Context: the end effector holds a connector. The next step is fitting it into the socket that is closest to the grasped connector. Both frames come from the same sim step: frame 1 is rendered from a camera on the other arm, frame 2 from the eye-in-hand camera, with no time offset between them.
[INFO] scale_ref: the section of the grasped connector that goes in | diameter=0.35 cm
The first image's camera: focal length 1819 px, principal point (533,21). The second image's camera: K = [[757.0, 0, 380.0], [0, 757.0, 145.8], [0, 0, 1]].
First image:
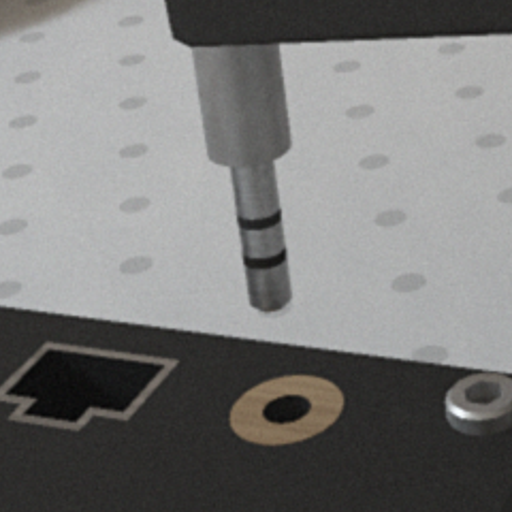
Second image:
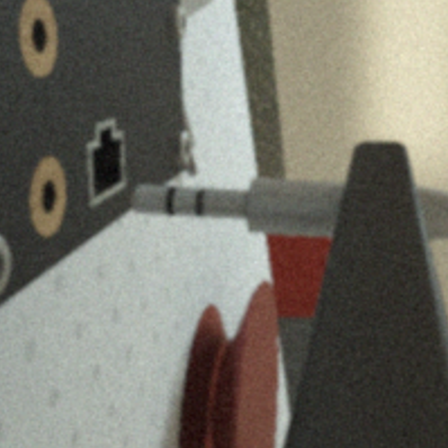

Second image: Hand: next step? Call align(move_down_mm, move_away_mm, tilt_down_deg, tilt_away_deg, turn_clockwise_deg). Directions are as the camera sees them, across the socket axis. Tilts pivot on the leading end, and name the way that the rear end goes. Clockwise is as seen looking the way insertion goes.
align(-0.2, 0.2, -2, 0, 0)

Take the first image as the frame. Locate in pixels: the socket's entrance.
(286,409)

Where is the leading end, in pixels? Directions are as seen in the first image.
(271,304)

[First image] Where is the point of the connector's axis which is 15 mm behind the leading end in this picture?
(248,136)

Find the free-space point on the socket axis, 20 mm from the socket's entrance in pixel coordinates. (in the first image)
(249,199)

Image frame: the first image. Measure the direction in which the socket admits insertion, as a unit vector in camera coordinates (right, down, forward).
[0.09, 0.91, 0.40]

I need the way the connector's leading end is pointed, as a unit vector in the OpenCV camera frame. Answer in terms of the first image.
[0.07, 0.93, 0.37]

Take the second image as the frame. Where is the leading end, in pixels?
(133,199)

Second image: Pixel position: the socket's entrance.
(48,196)

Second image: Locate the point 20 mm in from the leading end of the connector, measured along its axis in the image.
(301,207)

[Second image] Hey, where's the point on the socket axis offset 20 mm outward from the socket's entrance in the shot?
(216,198)

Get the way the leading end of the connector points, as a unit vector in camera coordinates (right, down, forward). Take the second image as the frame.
[-1.00, -0.05, 0.00]

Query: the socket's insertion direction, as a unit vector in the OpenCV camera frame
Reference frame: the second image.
[-1.00, -0.01, 0.00]

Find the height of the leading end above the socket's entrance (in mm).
10.2

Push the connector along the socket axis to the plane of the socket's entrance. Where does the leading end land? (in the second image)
(47,198)

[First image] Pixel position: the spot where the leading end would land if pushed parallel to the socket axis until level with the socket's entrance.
(289,408)
